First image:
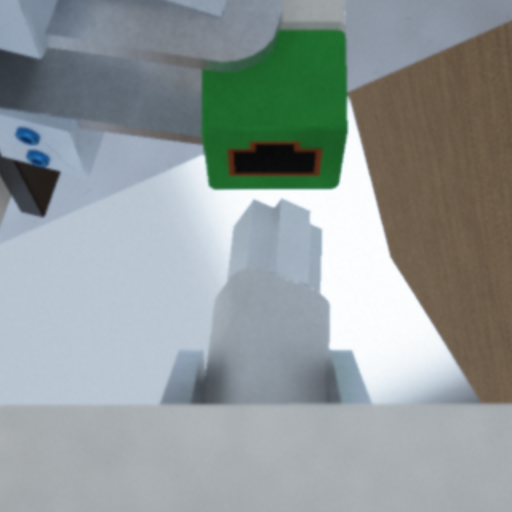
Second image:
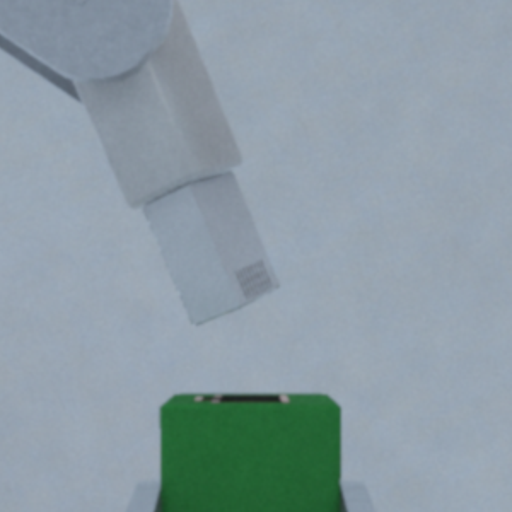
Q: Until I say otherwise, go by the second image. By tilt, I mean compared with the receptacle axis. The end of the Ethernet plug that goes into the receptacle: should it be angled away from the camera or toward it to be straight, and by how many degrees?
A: Toward the camera, 4°
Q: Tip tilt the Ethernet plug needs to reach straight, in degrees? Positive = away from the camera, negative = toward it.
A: -4°
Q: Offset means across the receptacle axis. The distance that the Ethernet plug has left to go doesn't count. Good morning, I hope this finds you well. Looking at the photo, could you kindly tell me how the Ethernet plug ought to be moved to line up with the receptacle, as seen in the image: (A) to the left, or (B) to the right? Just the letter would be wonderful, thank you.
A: B
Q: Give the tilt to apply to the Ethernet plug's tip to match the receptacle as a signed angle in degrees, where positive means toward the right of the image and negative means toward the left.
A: -23°
